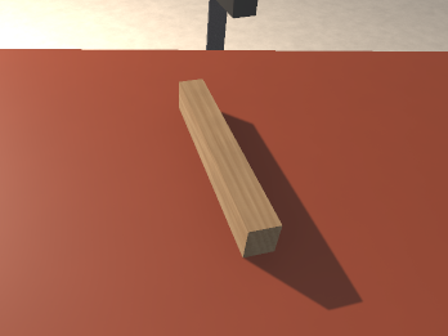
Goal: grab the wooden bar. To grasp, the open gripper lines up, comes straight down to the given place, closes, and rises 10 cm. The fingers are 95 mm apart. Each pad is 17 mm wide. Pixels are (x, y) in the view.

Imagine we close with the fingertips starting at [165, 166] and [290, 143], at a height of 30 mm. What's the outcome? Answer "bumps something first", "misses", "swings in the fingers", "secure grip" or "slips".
misses
